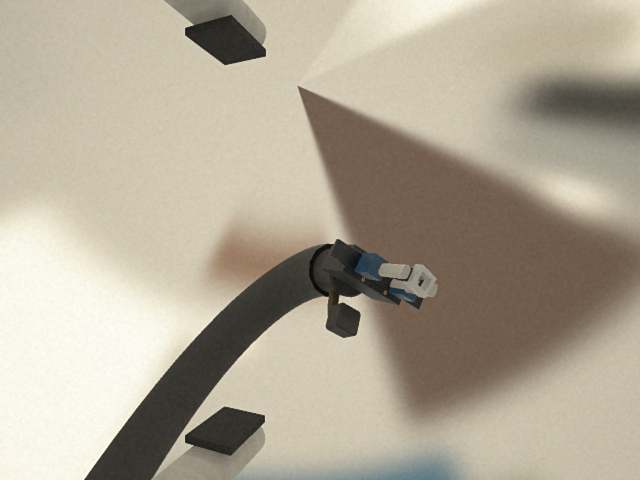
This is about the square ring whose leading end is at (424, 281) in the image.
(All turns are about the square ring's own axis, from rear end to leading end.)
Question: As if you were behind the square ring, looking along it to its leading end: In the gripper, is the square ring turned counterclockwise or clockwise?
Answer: Counterclockwise

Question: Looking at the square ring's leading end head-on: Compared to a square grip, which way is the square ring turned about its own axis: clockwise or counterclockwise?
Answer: Clockwise
